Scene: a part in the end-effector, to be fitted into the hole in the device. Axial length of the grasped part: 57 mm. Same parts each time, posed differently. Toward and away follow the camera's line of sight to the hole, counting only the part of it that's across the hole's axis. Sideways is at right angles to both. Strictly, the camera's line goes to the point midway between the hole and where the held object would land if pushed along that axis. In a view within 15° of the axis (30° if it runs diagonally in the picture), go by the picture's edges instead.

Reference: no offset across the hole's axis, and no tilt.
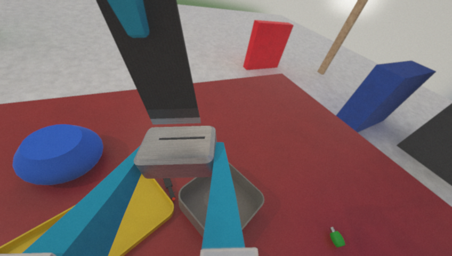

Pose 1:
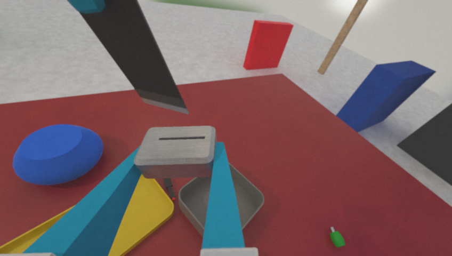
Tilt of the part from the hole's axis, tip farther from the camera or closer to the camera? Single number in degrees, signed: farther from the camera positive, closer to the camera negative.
9
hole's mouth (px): [181, 138]
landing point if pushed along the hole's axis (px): [177, 139]

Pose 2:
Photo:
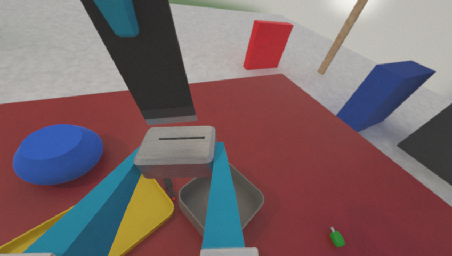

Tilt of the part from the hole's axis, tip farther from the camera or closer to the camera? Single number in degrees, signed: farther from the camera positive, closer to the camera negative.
3
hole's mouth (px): [181, 138]
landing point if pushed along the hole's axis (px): [178, 139]

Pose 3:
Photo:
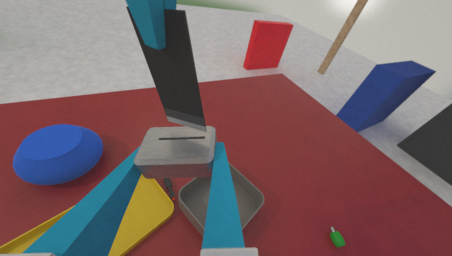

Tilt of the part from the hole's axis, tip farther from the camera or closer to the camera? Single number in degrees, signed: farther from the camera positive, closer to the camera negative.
0
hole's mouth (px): [181, 138]
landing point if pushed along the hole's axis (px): [188, 133]

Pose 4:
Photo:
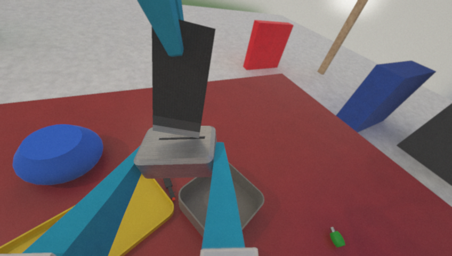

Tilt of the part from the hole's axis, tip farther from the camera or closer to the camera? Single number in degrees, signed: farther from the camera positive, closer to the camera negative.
-6
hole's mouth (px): [181, 138]
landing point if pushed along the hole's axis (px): [177, 138]

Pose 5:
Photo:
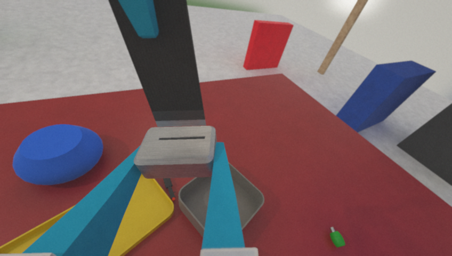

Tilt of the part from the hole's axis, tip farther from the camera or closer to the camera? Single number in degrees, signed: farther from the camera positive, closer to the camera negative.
-4
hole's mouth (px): [181, 138]
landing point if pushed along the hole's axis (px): [186, 140]

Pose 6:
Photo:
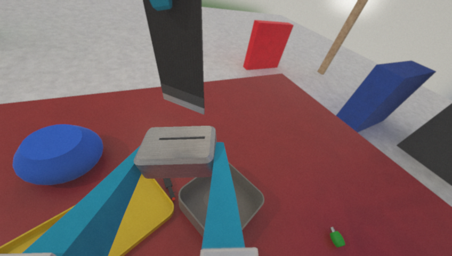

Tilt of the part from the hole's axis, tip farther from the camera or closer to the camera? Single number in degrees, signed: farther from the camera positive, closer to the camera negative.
2
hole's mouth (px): [181, 138]
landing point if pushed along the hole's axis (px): [190, 130]

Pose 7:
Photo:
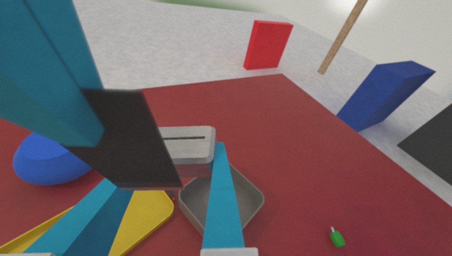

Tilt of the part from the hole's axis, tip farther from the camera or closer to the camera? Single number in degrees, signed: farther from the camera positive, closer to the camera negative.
11
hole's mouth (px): [181, 138]
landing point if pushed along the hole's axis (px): [156, 193]
